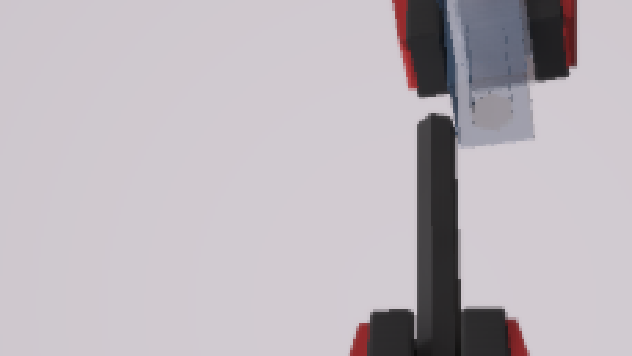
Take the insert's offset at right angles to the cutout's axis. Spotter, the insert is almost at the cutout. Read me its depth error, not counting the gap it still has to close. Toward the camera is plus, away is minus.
-1.3 mm
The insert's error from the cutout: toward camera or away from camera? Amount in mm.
Away from camera, 1.3 mm.
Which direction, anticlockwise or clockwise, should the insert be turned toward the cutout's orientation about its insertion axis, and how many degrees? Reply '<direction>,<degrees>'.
clockwise,9
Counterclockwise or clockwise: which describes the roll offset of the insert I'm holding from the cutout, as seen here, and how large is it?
Counterclockwise, 9°.
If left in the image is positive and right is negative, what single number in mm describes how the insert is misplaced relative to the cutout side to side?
+10.5 mm
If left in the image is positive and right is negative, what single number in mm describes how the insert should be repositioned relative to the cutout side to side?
-10.5 mm
